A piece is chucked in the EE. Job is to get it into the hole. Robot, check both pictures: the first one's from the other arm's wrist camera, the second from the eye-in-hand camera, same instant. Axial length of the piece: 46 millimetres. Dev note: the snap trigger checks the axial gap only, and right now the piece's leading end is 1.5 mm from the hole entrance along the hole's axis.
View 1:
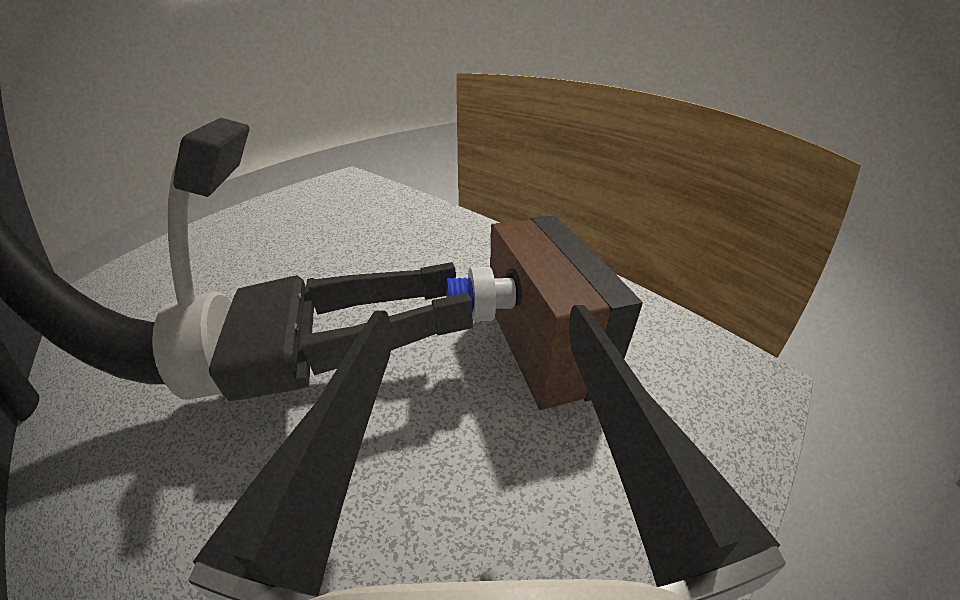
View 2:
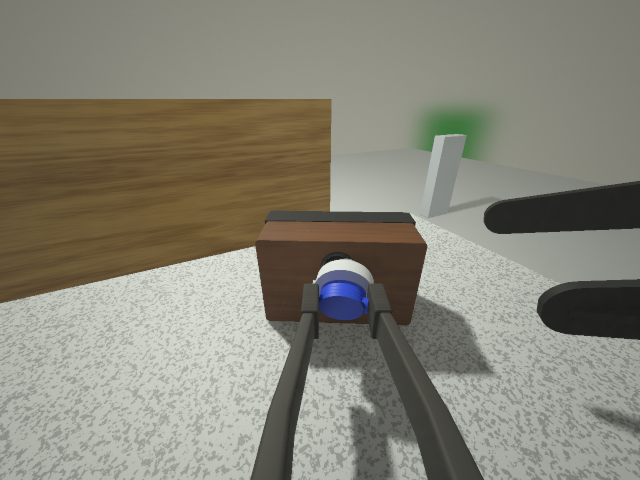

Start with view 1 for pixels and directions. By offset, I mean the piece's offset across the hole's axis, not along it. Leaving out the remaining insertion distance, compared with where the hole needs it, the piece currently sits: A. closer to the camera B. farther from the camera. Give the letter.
A
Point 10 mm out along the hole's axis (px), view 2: (337, 276)
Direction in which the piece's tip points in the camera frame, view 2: [0.17, -0.41, 0.90]
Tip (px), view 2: (346, 269)
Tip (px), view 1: (512, 293)
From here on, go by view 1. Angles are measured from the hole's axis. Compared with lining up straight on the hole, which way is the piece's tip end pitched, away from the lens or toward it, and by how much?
Toward the lens, 4°
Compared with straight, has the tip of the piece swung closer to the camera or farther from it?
closer
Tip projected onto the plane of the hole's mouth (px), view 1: (514, 292)
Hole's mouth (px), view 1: (511, 287)
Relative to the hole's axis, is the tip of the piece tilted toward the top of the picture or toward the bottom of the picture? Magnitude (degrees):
Down, 7°
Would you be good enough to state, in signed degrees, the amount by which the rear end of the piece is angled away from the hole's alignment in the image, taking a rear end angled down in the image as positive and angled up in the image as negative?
-7°
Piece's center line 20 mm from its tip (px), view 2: (344, 284)
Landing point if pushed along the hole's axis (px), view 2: (346, 268)
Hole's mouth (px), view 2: (337, 268)
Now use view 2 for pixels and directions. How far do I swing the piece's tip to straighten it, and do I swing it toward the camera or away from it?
4°, toward the camera
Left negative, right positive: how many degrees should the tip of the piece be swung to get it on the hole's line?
-7°
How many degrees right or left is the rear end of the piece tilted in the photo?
7° left.
